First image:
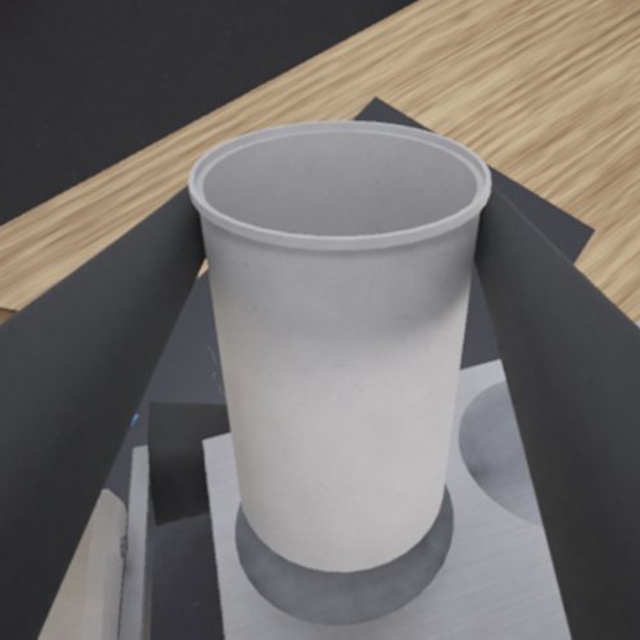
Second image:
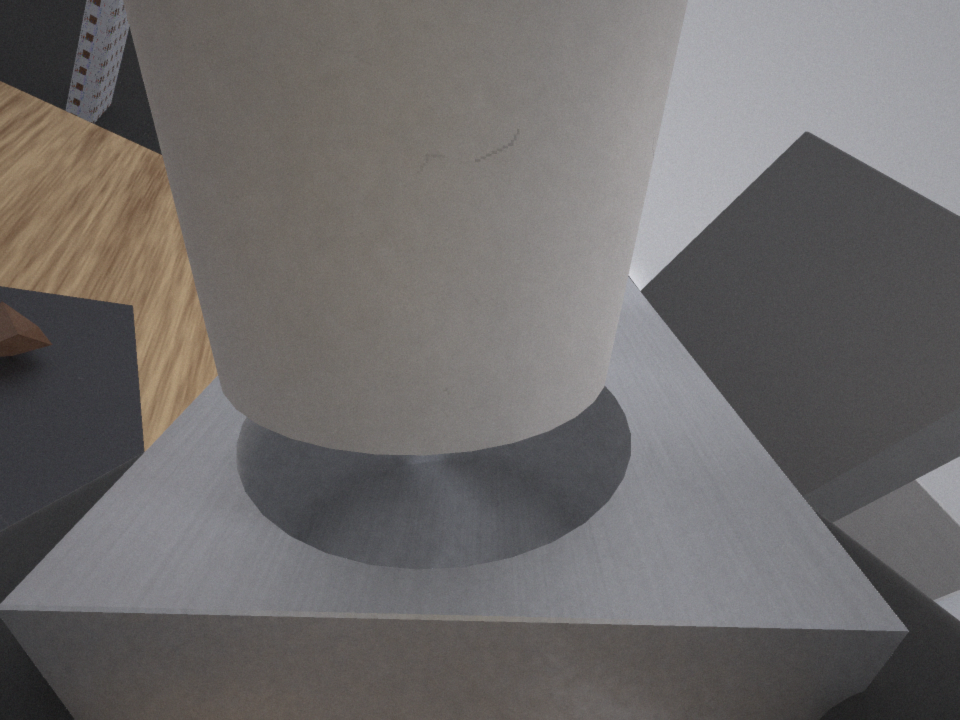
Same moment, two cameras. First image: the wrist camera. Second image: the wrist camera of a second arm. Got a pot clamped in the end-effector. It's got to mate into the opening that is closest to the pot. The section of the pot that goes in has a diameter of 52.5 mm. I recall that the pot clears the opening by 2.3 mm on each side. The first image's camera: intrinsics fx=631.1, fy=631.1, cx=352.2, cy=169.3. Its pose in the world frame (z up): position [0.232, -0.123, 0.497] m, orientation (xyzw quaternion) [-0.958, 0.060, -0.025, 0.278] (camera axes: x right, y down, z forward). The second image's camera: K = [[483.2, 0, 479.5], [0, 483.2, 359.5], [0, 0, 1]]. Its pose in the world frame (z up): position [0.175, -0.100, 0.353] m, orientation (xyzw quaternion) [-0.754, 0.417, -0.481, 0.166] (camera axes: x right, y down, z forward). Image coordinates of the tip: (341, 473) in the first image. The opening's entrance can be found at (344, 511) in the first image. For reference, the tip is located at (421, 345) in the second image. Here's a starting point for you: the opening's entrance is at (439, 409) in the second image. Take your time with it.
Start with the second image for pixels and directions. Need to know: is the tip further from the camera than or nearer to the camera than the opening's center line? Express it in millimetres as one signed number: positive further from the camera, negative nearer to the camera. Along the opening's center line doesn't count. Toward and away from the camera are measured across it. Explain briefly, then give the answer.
The second image: tip at (421, 345), opening at (439, 409)
The first image: tip at (341, 473), opening at (344, 511)
Let g be the gap along the axis, d the offset away from the second image's camera, and s the offset to the right in the second image
s ≈ -2.4 mm
In the second image it looks 9.2 mm out along the axis: 0.82 g + 0.57 d + 0.01 s = 9.2
In the first image it looks 0.3 mm across the axis (right is positive): 0.95 d + 0.31 s = 0.3
Solving: g = 10.5 mm, d = 1.1 mm
Answer: 1.1
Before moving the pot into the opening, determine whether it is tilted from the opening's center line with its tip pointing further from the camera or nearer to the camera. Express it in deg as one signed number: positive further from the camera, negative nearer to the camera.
-3
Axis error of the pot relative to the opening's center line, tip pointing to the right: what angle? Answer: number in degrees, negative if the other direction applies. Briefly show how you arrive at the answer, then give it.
Tip at (421, 345)
30 mm back along its center line: (420, 113)
If it were straight, that would be at (413, 112)
The difference has a component of 6.8 px to the right
At about 8.66 px/mm, that's 6.8 / 8.66 = 0.8 mm
Its rear end leans asin(0.8 / 30) = 2° that way, so its tip points to the left
Answer: -2
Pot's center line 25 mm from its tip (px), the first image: (341, 398)
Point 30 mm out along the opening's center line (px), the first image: (335, 424)
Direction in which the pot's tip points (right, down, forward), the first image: [0.00, 0.92, 0.39]
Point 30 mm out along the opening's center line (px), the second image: (436, 208)
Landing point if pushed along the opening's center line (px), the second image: (424, 406)
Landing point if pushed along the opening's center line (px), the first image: (344, 502)
